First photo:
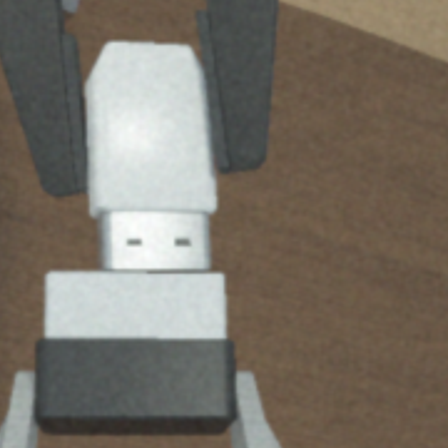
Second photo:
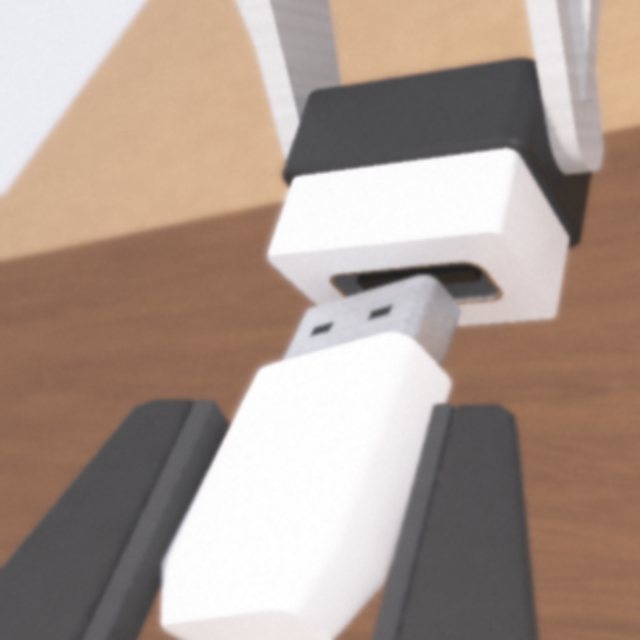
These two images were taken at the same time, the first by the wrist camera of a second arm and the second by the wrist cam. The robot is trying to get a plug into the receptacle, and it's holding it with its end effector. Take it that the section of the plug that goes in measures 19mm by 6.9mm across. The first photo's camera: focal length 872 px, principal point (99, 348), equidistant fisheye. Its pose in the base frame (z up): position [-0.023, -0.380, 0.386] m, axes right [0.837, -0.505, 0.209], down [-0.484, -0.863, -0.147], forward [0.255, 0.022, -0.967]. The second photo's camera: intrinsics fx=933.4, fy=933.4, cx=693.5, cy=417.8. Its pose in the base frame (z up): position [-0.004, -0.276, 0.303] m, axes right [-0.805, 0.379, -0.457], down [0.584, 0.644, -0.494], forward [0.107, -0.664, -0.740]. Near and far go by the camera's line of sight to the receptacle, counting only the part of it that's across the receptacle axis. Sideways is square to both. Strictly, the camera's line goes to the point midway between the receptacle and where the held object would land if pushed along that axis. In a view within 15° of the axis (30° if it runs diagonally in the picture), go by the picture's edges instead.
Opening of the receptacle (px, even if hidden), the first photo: (134, 288)
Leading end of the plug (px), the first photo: (154, 272)
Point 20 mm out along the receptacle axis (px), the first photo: (133, 182)
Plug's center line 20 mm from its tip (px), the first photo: (150, 159)
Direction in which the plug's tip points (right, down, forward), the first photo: [0.03, 1.00, -0.03]
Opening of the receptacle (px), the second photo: (416, 287)
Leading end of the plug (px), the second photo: (383, 311)
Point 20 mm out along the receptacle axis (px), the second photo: (377, 442)
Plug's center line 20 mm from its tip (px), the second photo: (324, 449)
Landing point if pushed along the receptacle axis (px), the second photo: (389, 290)
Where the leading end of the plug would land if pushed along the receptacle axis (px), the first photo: (155, 288)
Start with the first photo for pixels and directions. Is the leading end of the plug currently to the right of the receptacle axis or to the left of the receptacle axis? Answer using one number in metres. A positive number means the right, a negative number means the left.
+0.0036
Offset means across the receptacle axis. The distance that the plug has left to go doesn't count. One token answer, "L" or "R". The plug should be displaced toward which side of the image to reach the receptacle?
L
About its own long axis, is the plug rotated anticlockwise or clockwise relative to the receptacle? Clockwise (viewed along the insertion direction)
Anticlockwise
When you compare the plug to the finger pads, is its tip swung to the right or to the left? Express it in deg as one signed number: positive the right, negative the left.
-4
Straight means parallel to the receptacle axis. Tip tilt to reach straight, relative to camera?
12° toward the camera.
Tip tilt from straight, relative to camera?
12° away from the camera.
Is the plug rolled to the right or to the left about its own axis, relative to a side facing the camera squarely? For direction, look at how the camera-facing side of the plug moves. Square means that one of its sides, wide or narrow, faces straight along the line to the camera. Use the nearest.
Right
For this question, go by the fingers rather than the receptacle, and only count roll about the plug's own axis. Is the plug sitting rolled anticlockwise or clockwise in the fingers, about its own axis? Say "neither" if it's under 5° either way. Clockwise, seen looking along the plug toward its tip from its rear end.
Anticlockwise
